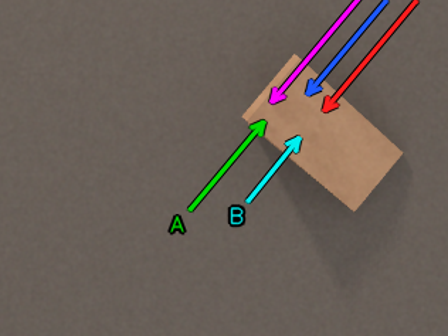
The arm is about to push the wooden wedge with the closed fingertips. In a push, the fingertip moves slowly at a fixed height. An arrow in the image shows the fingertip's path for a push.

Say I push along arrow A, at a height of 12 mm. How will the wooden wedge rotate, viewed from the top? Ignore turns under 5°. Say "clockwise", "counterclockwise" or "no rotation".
clockwise
